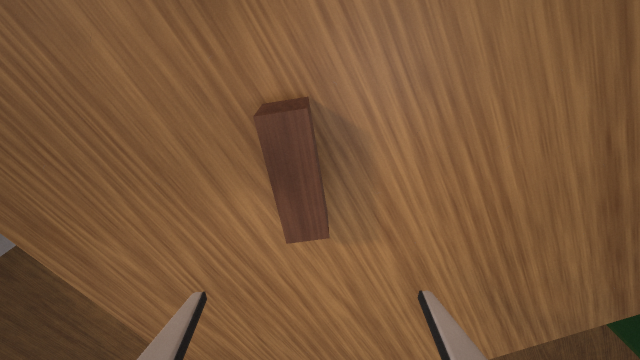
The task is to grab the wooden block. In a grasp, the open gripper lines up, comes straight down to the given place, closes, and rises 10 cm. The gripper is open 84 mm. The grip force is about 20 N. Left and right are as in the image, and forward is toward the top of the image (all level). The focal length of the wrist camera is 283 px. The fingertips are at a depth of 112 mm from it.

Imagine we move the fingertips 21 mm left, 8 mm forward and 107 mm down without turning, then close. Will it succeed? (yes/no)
yes
